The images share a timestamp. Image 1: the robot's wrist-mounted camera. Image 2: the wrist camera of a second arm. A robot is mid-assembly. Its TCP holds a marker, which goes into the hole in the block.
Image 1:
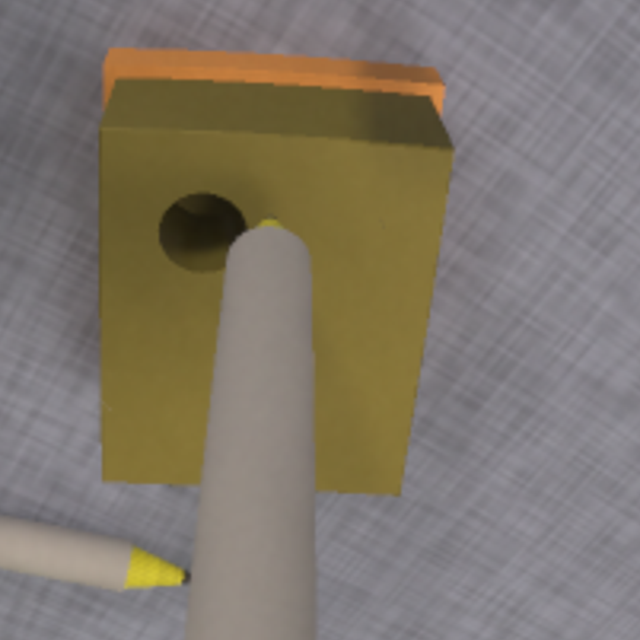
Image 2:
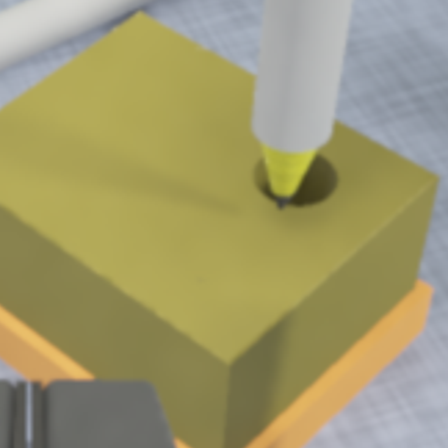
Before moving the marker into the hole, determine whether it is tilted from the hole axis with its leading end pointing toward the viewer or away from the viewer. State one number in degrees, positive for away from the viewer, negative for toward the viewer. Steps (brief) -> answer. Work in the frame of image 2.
If it were straight, the marker would be seen about 45° from end-on
It's seen about 47° from end-on
Its tail end leans 47 - 45 = 2° away from the viewer, so its leading end points toward the viewer
=> -2
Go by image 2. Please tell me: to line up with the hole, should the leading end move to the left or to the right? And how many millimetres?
2.0 mm right
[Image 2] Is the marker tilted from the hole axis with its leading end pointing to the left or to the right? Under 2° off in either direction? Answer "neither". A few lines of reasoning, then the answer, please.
Leading end at [280, 207]
30 mm back along its center line: [297, 77]
If it were straight, that would be at [294, 80]
The difference has a component of 2.7 px to the right
At about 6.09 px/mm, that's 2.7 / 6.09 = 0.4 mm
Its tail end leans asin(0.4 / 30) = 1° that way, so its leading end points to the left
=> neither
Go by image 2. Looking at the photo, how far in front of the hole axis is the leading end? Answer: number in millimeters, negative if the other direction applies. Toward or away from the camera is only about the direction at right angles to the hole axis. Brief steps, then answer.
Image 2: leading end at [280, 207], hole at [295, 176]
Image 1: leading end at [270, 218], hole at [203, 233]
Let g be the gap along the axis, d the offset away from image 2's camera, and s the offset to the right in image 2
s ≈ -2.0 mm
In image 2 it looks -5.7 mm out along the axis: 0.72 g + 0.69 d = -5.7
In image 1 it looks 11.6 mm across the axis (right is positive): -0.82 d - 0.58 s = 11.6
Solving: g = 4.3 mm, d = -12.7 mm
=> 12.7
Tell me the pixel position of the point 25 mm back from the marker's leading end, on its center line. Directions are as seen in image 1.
[268, 279]
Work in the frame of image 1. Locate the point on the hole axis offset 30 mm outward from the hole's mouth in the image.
[197, 307]
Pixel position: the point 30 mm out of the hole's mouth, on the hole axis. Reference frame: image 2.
[309, 53]
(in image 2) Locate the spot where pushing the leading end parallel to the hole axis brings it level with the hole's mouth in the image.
[278, 223]
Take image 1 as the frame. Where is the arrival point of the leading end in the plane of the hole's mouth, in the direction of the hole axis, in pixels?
[270, 209]
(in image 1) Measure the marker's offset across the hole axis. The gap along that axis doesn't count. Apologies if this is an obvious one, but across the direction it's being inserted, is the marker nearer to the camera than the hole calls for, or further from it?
nearer
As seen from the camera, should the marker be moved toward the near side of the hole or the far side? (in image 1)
far
